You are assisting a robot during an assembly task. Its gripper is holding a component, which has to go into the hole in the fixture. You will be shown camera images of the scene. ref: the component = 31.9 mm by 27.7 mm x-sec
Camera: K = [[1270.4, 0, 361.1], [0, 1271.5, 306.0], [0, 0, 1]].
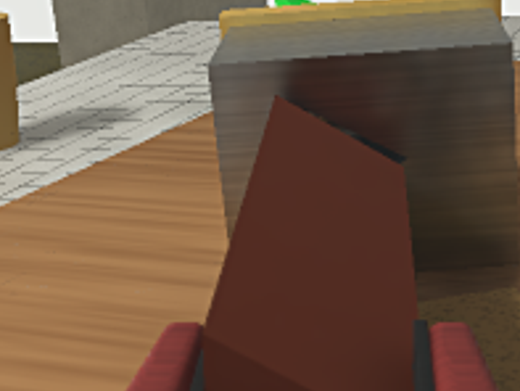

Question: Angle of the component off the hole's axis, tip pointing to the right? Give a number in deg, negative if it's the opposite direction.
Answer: 0
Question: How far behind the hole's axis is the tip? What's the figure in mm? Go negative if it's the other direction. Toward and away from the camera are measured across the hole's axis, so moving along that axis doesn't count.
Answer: -1
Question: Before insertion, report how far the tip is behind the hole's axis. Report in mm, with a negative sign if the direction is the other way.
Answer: -1
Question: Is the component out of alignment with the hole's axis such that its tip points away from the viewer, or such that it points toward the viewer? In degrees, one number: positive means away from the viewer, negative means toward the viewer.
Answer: 0
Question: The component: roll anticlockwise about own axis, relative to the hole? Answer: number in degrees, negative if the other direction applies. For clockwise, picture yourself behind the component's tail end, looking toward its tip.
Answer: -4
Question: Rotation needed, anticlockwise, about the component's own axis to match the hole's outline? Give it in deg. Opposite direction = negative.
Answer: 4
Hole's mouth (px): (324, 164)
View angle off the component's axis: 16°
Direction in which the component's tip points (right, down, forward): [0.00, -0.37, 0.93]
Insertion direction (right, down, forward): [0.00, -0.37, 0.93]
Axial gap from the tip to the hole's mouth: 5 mm
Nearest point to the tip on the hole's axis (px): (323, 170)
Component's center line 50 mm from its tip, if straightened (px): (310, 240)
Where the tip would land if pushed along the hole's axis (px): (320, 160)
